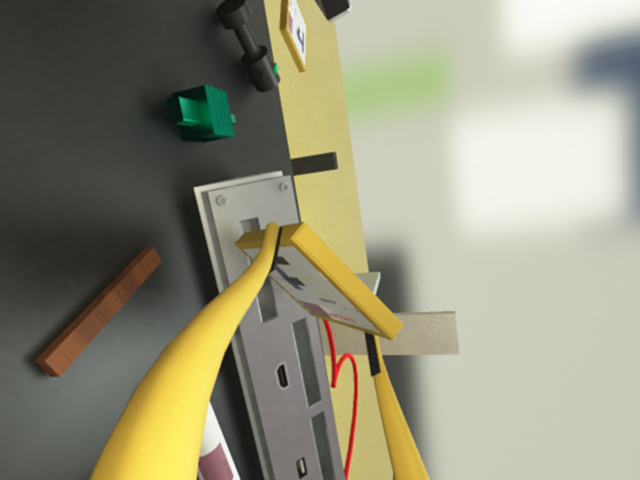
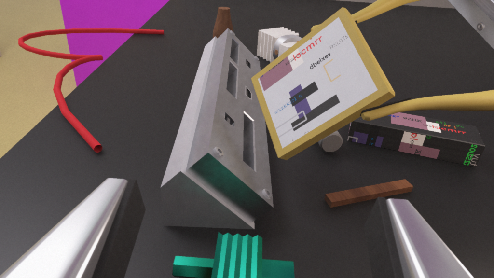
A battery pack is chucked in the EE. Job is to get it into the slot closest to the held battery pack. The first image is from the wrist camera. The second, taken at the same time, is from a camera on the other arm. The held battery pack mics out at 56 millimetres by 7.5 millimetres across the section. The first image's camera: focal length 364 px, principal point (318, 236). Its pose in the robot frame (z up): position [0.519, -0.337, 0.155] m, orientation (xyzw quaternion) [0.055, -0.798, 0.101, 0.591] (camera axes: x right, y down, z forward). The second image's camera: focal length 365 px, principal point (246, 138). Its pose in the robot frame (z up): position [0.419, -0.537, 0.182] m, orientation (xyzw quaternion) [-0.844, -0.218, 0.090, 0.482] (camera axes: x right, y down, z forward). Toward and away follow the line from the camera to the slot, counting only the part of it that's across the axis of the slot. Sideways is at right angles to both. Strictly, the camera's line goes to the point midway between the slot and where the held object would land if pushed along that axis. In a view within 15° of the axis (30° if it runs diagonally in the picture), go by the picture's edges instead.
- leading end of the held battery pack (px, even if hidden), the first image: (278, 275)
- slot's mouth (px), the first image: (260, 271)
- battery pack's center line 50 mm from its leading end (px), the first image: (328, 281)
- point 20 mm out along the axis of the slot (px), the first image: (275, 279)
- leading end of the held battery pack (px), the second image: (266, 117)
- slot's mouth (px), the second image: (249, 138)
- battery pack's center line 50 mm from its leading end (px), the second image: (339, 68)
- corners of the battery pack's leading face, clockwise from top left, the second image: (251, 80), (257, 83), (283, 159), (277, 157)
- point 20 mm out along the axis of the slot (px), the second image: (274, 118)
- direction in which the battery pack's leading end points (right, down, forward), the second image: [-0.73, 0.49, 0.49]
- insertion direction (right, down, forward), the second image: [-0.73, 0.58, 0.35]
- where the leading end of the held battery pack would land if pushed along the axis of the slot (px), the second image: (245, 134)
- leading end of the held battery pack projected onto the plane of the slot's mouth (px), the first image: (265, 269)

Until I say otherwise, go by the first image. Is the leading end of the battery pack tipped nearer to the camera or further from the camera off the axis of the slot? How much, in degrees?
further, 7°

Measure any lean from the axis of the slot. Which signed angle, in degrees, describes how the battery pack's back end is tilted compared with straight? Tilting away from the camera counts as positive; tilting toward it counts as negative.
-7°

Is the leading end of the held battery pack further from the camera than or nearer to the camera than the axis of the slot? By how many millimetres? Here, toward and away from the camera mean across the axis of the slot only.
further, 2.4 mm

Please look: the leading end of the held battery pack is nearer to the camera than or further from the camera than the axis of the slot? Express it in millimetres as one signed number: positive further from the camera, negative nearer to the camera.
+2.4

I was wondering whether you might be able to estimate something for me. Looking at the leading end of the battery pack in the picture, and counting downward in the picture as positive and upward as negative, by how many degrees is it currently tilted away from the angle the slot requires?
+7°

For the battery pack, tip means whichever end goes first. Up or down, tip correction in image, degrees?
Up 7°

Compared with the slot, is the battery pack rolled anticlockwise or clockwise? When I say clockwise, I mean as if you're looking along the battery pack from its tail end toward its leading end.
anticlockwise

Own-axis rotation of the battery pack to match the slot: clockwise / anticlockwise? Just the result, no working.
clockwise

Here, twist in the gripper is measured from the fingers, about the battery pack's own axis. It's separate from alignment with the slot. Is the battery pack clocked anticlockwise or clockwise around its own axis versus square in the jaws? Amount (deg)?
0°

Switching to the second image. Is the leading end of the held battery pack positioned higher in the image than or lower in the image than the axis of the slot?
higher

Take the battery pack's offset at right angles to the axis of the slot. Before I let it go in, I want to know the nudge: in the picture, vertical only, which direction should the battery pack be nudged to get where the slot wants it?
Down

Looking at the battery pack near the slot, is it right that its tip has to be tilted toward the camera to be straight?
Yes

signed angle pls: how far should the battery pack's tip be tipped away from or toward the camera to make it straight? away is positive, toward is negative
-9°
